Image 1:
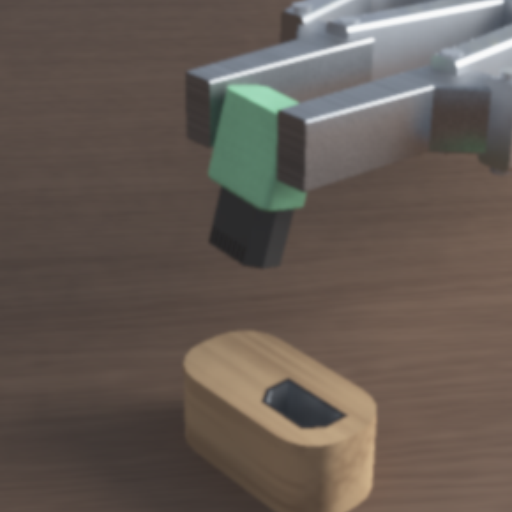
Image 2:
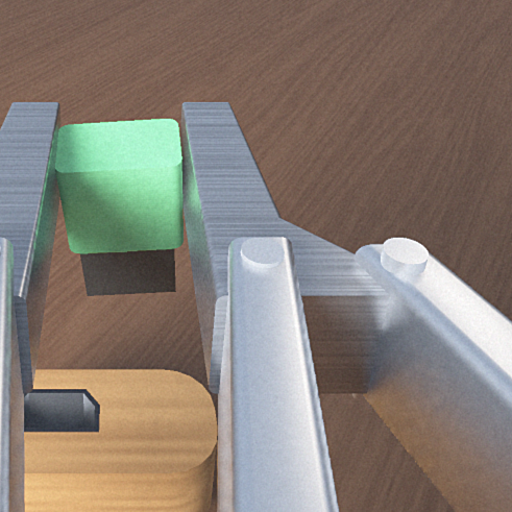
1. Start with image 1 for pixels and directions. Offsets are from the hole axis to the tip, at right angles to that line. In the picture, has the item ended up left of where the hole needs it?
Yes
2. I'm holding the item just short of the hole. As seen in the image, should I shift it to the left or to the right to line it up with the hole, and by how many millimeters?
To the right, 12.9 mm
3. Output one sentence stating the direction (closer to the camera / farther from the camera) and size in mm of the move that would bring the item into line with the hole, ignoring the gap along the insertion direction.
Move it 8.9 mm closer to the camera.
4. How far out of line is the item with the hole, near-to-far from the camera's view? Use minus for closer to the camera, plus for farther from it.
+8.9 mm
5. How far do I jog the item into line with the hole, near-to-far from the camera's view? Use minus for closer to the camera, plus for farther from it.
-8.9 mm
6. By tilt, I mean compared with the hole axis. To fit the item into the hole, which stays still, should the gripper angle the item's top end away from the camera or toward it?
Angle the top end 5 degrees toward the camera.
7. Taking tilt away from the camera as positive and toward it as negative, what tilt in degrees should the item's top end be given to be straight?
-5°
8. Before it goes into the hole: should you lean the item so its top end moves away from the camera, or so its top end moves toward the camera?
toward
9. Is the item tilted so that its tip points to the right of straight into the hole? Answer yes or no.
no
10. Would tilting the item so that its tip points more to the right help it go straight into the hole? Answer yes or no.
yes
